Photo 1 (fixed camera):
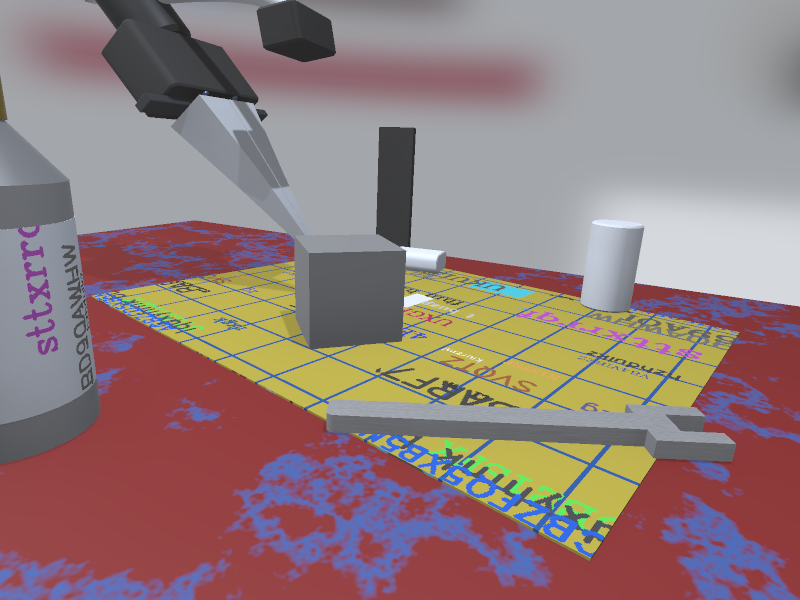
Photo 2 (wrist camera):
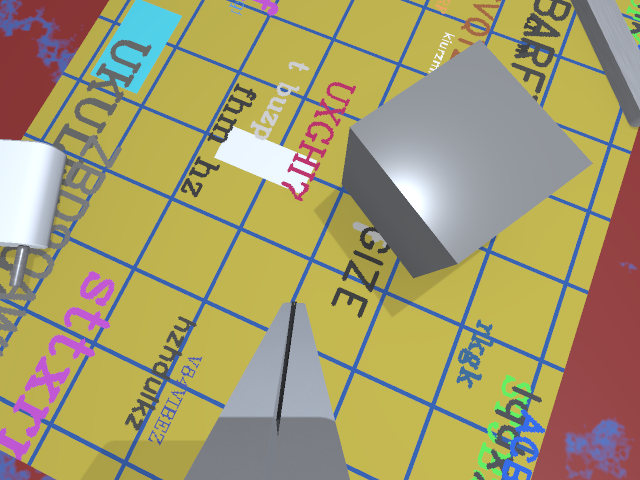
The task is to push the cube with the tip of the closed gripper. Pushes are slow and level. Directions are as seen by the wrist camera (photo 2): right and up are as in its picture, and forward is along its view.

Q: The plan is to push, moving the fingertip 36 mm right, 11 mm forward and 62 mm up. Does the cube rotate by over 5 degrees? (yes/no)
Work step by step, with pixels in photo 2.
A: The push goes from (294, 308) to (391, 137).
In photo 2, it goes mostly up.
The center of mass is at (442, 175). Projected to the push's height, it's at (451, 164).
The push's line passes left of the center of mass.
Pushing up, left of the center of mass, turns it clockwise.
Answer: yes

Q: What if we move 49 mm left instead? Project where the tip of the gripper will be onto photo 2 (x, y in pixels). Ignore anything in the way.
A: (153, 308)
